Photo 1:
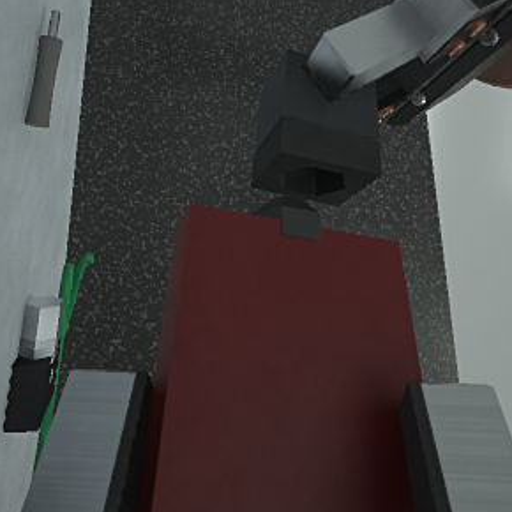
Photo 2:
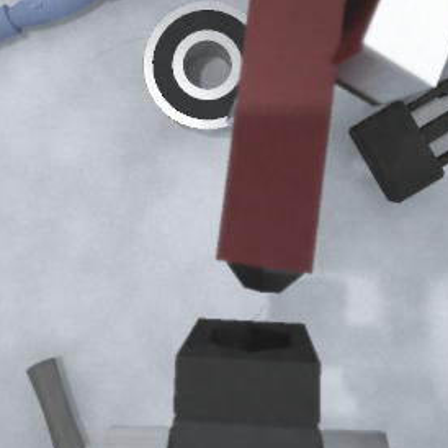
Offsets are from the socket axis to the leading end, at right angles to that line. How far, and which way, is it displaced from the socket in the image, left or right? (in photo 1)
6 mm left
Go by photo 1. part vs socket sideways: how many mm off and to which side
6 mm, left
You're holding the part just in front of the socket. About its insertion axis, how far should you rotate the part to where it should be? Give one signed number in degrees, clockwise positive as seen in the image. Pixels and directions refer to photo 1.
-2°
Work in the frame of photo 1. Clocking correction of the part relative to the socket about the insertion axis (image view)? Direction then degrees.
CCW 2 deg
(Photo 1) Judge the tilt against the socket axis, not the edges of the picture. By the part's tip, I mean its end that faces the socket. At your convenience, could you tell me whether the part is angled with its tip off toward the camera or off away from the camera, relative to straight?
Away
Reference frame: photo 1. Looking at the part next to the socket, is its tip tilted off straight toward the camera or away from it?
Its tip is tilted off away from the camera.
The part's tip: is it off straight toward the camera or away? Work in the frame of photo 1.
Away, by 4°.
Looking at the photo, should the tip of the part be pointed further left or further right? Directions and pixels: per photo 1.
It should be pointed further right.
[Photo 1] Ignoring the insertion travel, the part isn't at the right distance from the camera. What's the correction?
Move it farther from the camera.
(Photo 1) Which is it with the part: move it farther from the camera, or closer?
Move it farther from the camera, 4 mm.
